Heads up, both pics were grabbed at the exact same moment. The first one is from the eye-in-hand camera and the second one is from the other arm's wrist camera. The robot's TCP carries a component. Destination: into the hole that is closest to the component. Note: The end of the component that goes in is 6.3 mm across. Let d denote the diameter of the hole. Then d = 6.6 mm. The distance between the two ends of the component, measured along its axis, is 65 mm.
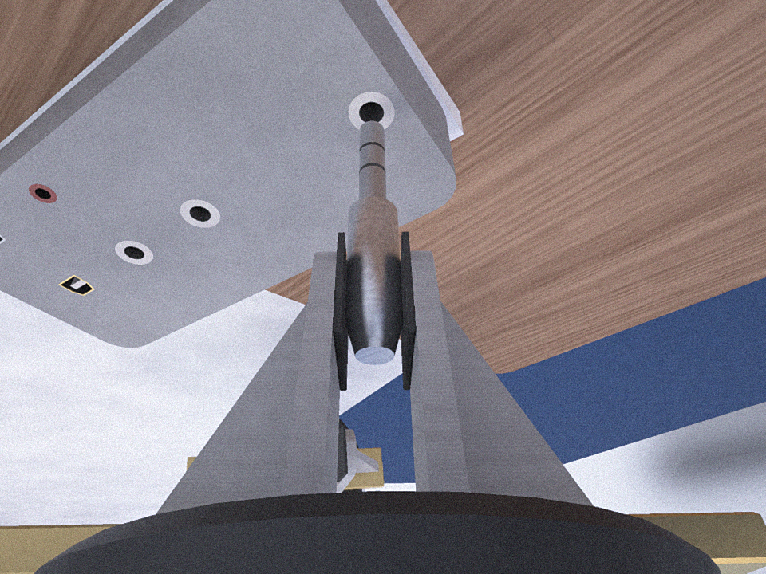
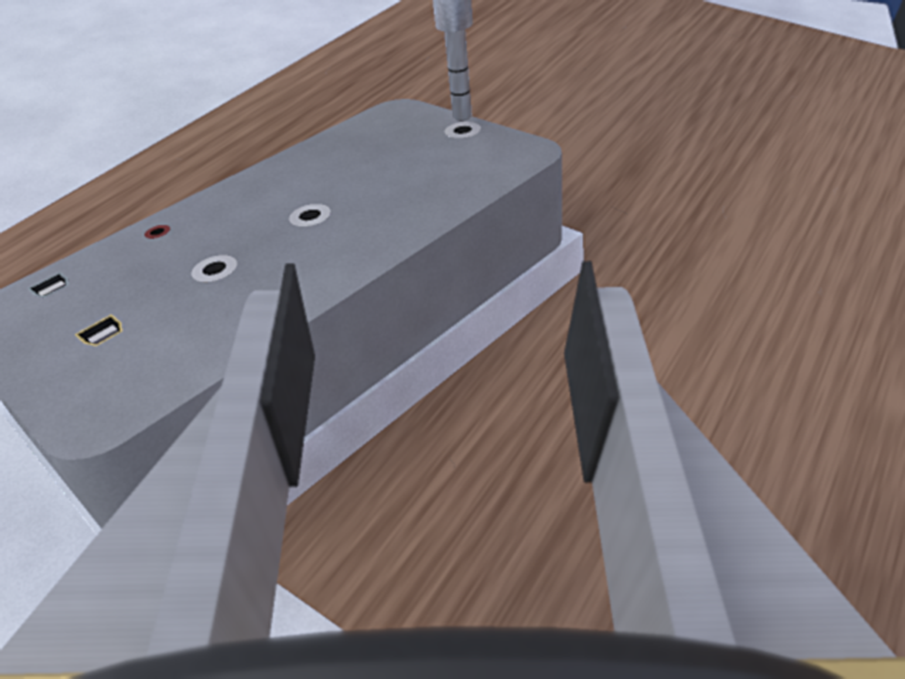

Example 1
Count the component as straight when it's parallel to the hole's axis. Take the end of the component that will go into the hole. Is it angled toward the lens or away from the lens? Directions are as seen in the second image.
Away from the lens
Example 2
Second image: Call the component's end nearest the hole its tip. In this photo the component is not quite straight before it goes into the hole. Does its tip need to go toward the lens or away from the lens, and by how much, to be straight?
Toward the lens, 3°
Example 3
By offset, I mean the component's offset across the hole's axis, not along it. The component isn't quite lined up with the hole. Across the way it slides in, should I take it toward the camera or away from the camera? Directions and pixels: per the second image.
away
